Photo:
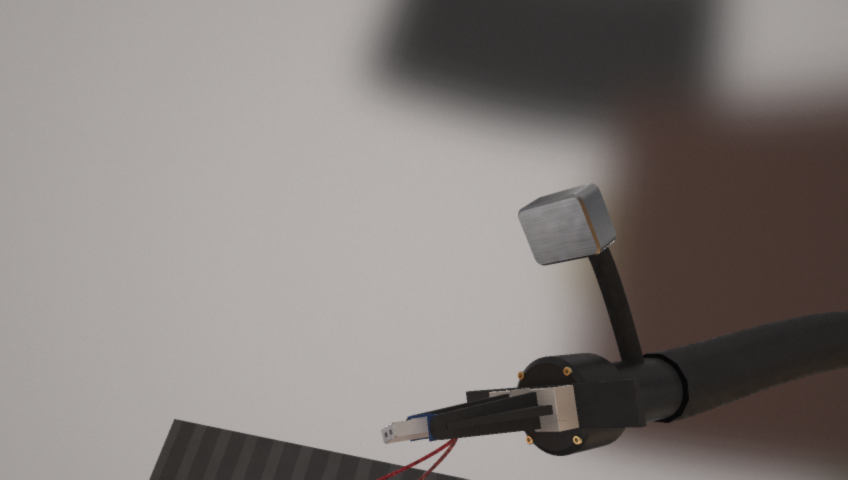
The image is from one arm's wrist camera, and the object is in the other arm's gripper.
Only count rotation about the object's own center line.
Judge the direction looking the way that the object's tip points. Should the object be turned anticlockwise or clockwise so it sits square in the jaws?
Anticlockwise
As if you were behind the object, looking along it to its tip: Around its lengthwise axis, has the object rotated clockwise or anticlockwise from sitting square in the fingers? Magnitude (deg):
17 deg clockwise
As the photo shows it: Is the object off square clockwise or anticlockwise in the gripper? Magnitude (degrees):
17 deg anticlockwise
